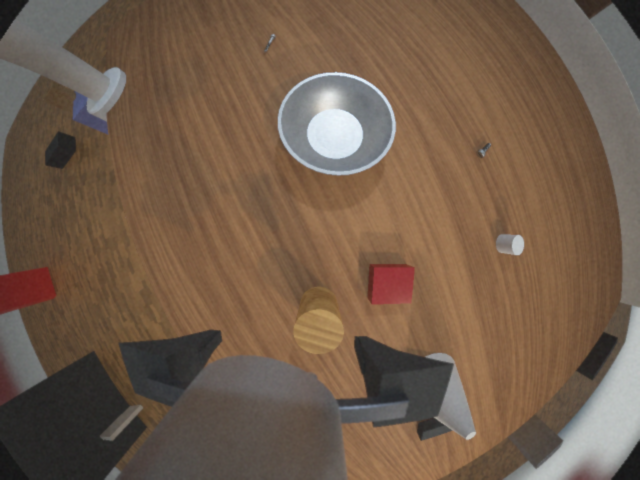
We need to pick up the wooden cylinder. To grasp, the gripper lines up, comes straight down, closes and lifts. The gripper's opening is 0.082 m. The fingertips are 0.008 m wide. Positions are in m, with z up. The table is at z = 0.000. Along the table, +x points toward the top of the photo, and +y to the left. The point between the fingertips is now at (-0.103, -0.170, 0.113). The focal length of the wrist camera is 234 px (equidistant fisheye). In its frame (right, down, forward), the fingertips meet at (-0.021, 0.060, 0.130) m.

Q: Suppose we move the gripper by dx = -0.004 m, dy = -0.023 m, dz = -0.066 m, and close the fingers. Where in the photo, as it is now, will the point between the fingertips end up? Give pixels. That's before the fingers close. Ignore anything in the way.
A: (322, 310)

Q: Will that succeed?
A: Yes.

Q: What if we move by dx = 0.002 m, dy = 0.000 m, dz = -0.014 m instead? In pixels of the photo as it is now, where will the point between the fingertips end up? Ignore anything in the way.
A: (288, 328)

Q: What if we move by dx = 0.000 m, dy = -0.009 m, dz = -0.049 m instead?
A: (305, 313)

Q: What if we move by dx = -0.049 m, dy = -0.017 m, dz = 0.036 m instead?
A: (313, 440)

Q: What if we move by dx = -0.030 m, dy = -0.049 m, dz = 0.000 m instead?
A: (364, 378)

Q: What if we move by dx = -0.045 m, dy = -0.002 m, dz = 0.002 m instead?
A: (292, 398)

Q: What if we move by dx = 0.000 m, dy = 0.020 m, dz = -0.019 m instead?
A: (261, 326)

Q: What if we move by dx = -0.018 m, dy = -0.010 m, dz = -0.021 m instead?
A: (305, 350)

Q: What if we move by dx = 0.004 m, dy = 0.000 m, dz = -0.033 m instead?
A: (291, 315)
